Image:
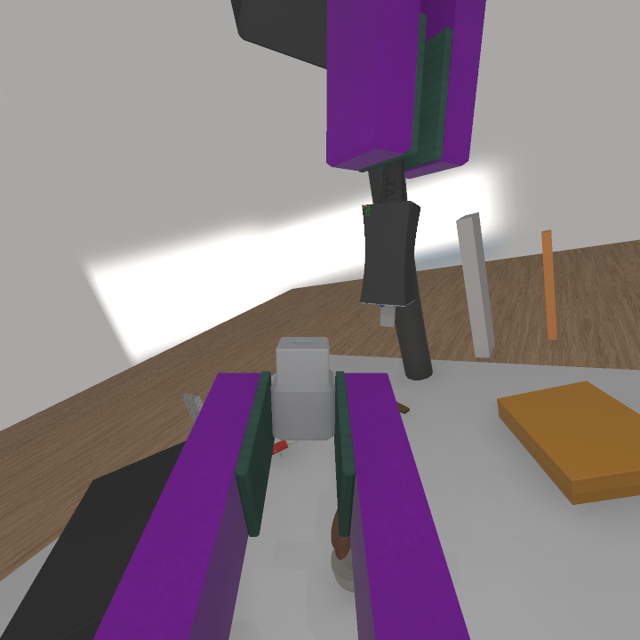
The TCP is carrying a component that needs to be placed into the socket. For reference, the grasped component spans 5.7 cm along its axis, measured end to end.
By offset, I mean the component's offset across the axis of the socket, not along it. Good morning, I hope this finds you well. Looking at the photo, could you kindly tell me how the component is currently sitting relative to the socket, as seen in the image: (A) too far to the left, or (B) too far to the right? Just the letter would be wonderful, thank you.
B
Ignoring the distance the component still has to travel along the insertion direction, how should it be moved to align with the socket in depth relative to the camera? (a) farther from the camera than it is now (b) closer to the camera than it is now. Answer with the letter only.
b
